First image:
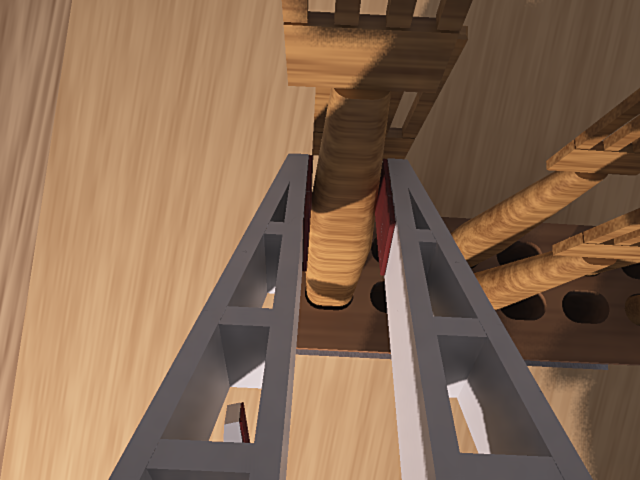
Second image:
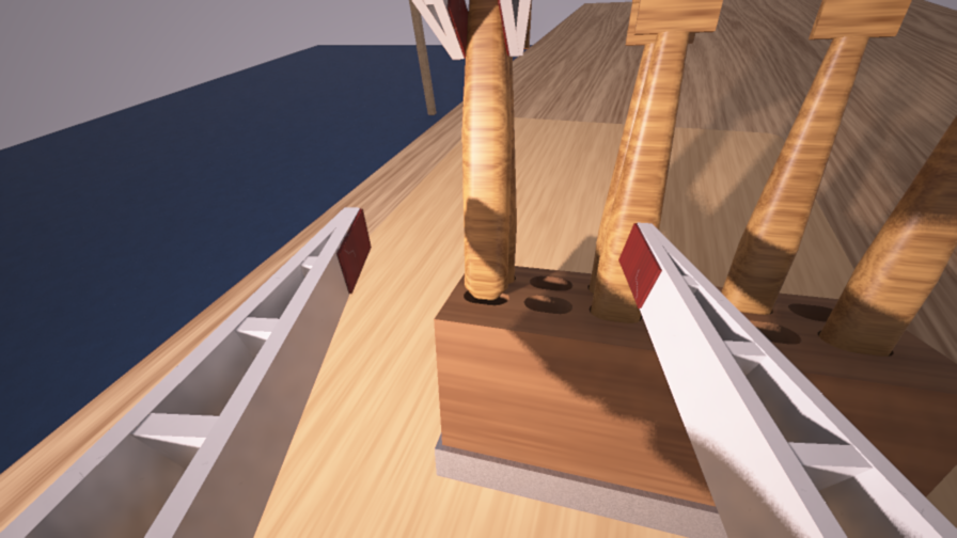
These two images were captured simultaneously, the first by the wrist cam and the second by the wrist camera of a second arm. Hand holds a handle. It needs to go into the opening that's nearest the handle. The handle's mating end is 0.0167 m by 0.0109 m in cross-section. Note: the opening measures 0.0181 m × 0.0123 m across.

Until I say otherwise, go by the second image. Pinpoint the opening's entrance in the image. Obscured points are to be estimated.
(486, 296)

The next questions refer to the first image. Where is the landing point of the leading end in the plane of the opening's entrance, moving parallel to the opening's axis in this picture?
(329, 293)

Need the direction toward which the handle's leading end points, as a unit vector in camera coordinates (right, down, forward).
[-0.02, 0.33, 0.94]

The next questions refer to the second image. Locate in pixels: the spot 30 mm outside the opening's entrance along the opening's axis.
(487, 222)

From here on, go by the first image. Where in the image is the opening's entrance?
(329, 293)

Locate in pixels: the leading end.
(329, 292)

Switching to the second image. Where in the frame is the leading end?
(486, 295)

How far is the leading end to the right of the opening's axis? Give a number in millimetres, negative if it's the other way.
0.0

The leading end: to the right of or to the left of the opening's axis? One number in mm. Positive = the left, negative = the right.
0.0

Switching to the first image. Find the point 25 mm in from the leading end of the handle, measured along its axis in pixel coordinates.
(332, 275)

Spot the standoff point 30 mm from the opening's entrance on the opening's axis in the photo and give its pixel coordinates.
(335, 280)

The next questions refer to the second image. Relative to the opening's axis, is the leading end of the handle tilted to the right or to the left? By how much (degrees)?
0°

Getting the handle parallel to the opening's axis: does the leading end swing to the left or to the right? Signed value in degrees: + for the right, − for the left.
0

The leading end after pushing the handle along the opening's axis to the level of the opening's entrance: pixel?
(486, 296)

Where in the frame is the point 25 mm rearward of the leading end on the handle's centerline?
(486, 232)

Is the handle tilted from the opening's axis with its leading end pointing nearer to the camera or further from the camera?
nearer
